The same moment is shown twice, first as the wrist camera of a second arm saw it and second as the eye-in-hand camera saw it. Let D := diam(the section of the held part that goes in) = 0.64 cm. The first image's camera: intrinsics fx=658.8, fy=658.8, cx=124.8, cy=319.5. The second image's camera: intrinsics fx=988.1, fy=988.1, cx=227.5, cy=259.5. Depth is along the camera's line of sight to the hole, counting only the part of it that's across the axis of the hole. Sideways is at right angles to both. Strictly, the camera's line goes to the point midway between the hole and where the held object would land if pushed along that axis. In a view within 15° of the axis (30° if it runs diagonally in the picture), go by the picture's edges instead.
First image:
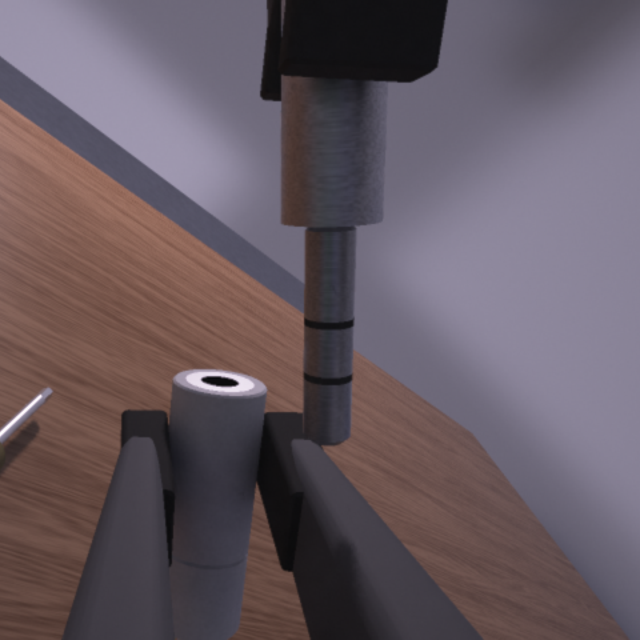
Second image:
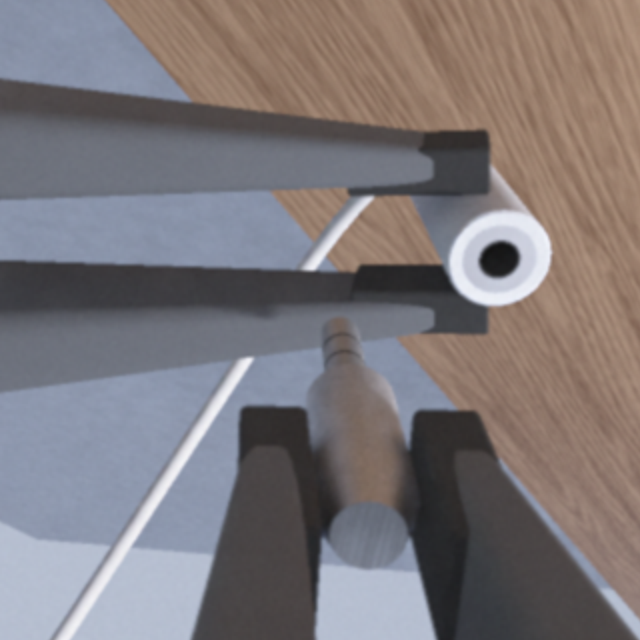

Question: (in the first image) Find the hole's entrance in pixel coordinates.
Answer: (219, 381)
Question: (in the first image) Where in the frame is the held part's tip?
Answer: (326, 439)
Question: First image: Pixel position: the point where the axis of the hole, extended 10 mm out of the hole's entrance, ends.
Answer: (225, 326)
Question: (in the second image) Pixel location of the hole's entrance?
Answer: (499, 259)
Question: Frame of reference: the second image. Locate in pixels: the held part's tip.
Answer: (339, 332)
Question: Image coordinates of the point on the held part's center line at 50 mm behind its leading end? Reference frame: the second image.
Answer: (359, 475)
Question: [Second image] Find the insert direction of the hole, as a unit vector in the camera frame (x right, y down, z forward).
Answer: [0.01, -0.38, 0.93]
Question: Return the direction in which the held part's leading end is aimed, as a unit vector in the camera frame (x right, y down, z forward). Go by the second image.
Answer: [0.06, -0.27, 0.96]
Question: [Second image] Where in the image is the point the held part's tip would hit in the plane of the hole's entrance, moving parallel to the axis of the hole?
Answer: (339, 331)
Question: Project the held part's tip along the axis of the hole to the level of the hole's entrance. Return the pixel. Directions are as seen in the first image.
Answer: (326, 442)
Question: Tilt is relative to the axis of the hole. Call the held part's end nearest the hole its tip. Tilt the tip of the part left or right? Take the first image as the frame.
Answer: Left
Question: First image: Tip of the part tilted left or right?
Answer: Right
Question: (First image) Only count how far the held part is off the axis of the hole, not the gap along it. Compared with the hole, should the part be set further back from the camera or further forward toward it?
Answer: Further back
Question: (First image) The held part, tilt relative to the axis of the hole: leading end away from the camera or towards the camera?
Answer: Away
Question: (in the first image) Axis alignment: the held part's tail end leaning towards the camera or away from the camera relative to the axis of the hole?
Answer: Towards
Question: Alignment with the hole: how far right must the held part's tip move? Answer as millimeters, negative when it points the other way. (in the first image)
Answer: -17.1
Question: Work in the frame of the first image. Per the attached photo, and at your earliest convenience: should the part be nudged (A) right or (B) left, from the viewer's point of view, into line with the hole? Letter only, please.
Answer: B
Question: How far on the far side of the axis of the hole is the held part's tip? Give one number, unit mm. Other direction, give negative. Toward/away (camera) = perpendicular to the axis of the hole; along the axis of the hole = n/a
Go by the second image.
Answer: 1.8
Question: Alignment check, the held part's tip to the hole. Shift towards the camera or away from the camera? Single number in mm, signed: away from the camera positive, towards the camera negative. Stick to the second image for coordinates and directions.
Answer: -1.8
